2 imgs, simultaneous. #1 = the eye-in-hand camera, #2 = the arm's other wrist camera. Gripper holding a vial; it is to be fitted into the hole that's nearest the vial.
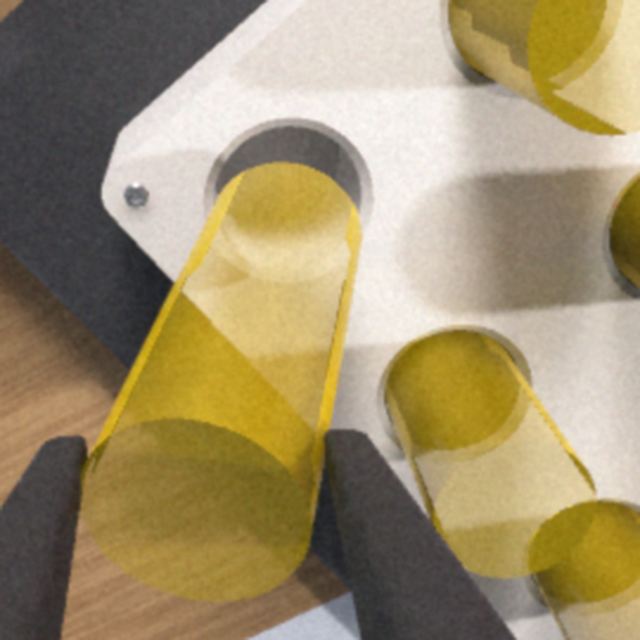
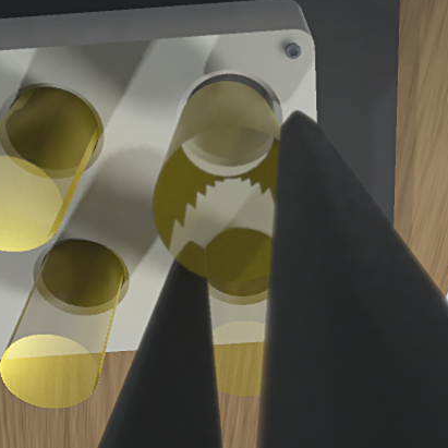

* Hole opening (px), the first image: (288, 203)
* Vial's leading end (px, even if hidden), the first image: (285, 232)
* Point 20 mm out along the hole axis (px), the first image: (300, 241)
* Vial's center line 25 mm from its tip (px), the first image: (259, 311)
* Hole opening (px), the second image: (229, 119)
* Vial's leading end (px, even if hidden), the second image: (226, 128)
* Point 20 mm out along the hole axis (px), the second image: (229, 154)
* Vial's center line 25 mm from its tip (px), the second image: (228, 148)
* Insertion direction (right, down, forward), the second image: [-0.02, -0.40, 0.91]
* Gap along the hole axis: 9.9 mm
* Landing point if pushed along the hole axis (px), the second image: (227, 112)
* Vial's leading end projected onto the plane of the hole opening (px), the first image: (280, 213)
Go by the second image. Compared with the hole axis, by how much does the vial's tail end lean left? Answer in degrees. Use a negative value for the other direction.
-1
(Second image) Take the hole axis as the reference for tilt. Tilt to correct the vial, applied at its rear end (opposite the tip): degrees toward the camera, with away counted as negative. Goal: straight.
-15°
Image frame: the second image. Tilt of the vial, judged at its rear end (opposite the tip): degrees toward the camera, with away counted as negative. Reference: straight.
15°
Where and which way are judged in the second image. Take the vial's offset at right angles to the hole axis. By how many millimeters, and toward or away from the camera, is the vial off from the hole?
2.1 mm toward the camera.
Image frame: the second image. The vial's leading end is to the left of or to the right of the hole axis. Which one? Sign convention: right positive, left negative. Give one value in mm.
-0.7
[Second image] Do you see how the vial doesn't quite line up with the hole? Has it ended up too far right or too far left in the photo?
It's ended up too far left.
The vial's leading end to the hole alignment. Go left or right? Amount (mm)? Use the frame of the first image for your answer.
1.8 mm right
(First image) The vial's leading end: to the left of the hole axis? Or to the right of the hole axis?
Left
